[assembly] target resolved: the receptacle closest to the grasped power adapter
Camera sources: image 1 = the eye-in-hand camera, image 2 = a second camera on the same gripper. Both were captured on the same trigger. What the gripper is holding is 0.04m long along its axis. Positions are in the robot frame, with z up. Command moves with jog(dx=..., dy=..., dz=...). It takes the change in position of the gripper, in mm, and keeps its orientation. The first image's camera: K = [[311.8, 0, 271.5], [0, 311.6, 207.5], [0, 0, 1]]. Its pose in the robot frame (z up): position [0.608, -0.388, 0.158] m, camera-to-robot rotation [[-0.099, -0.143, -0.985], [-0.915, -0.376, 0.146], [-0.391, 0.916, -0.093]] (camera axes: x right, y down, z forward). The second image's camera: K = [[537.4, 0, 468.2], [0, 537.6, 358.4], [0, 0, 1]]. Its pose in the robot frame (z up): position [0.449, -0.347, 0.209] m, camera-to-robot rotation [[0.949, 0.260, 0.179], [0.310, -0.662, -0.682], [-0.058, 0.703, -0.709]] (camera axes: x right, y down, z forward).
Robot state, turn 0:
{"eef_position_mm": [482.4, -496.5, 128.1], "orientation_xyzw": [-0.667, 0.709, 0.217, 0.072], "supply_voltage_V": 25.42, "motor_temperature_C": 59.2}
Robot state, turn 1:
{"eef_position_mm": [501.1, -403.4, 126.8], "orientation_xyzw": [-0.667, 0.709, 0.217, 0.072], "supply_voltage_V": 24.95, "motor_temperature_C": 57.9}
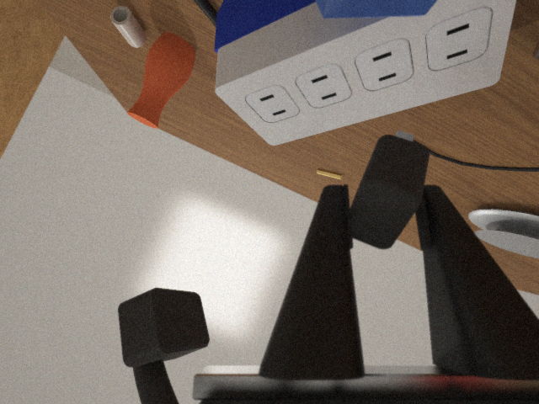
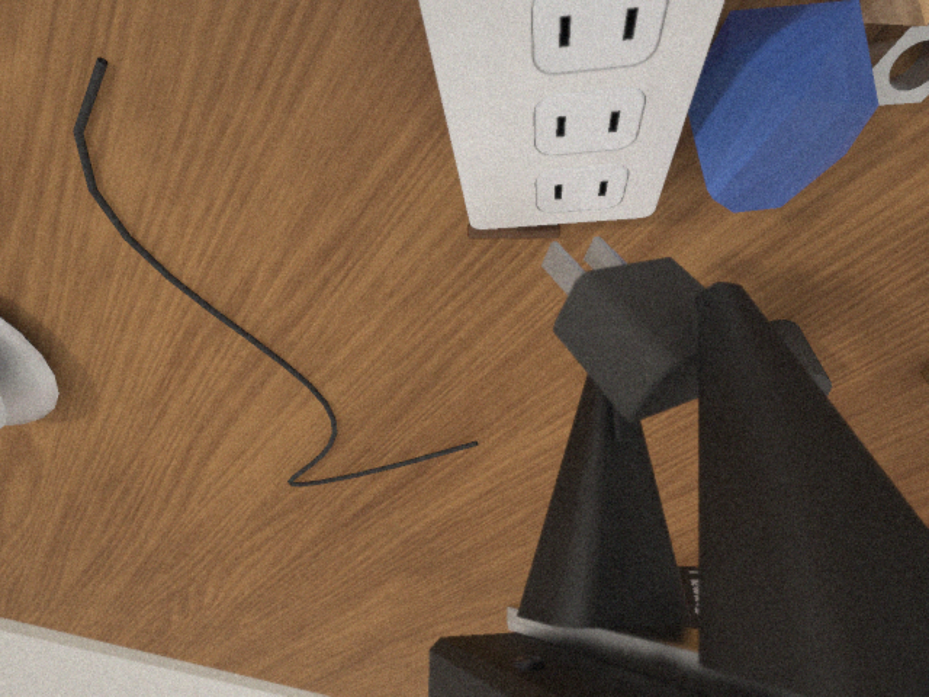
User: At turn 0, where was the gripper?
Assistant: [482.4, -496.5, 128.1]

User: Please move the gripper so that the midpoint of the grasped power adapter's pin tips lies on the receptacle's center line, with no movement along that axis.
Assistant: jog(dx=5.6, dy=2.9, dz=0.1)
